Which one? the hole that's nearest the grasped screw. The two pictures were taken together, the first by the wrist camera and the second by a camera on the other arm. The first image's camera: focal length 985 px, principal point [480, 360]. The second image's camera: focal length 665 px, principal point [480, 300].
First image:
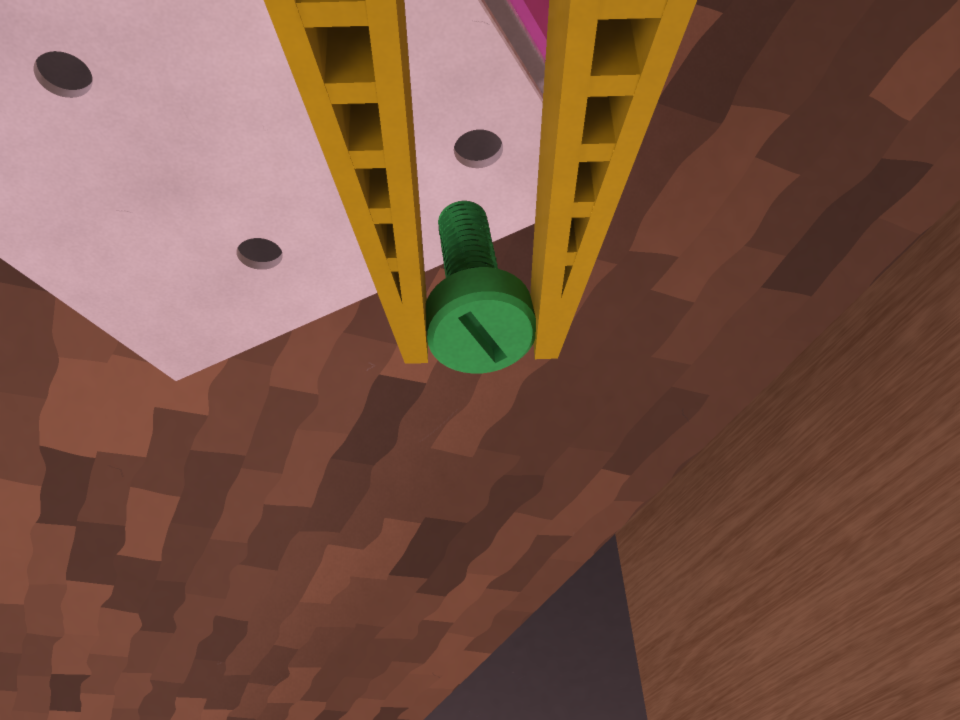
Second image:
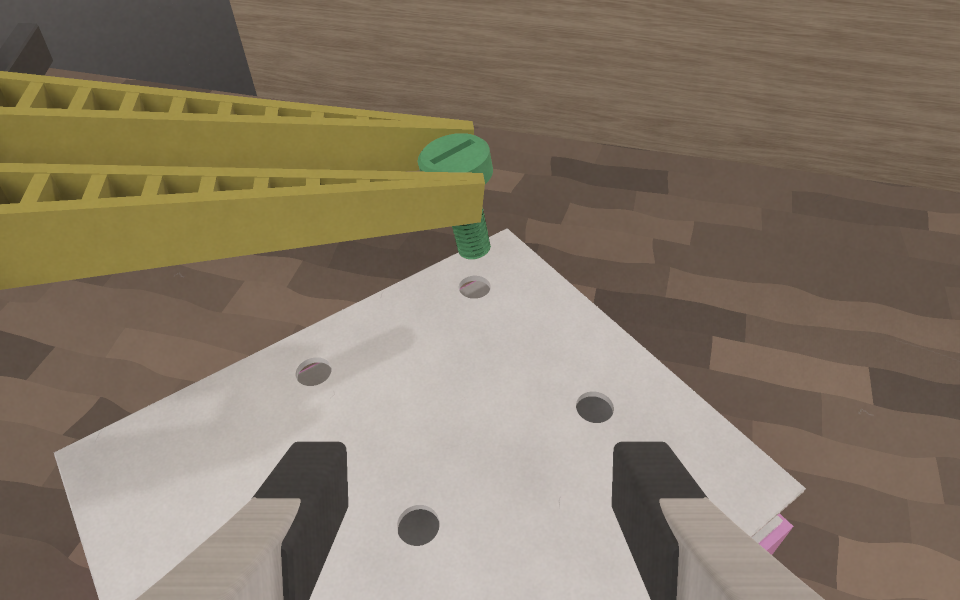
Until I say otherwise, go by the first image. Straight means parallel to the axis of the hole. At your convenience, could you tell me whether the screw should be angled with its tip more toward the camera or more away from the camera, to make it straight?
Toward
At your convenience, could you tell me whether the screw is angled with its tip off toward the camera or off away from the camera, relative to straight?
Away
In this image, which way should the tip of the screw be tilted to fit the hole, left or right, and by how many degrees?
Right, 3 degrees
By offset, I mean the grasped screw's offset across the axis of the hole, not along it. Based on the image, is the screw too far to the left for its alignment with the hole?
Yes
